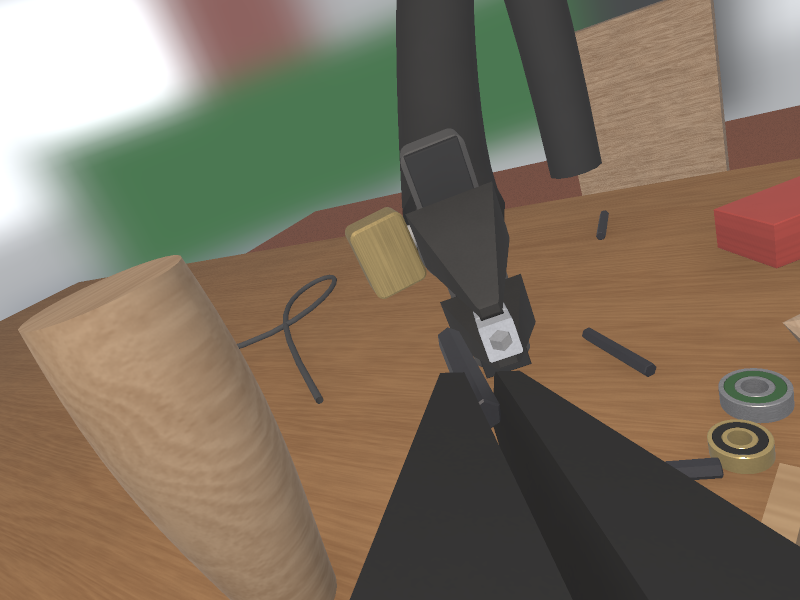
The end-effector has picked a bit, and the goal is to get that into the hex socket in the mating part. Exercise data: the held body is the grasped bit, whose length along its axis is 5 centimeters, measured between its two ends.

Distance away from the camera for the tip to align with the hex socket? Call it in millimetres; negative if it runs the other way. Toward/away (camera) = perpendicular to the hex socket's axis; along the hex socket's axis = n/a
10

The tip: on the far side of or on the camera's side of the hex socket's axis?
Camera's side

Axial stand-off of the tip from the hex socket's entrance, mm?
15 mm

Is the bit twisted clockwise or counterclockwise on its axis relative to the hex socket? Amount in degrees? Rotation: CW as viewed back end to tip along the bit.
12.3° clockwise

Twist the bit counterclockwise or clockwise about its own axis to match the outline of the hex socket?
Counterclockwise

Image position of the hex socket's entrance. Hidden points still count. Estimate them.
[500, 340]

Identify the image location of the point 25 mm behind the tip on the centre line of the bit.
[463, 369]

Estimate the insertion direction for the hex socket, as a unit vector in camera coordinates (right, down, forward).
[0.04, -0.26, 0.96]

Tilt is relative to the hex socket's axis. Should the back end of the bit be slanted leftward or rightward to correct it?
It should be slanted leftward.

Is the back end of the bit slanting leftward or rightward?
It slants rightward.

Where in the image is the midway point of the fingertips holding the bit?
[478, 397]

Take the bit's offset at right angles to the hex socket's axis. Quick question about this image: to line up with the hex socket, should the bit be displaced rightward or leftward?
It should be displaced rightward.

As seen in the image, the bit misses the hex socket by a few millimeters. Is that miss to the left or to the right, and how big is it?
To the left, 15 mm

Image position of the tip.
[449, 338]

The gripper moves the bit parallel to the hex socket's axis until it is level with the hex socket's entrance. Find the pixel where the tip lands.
[447, 323]

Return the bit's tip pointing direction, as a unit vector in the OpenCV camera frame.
[-0.07, -0.24, 0.97]
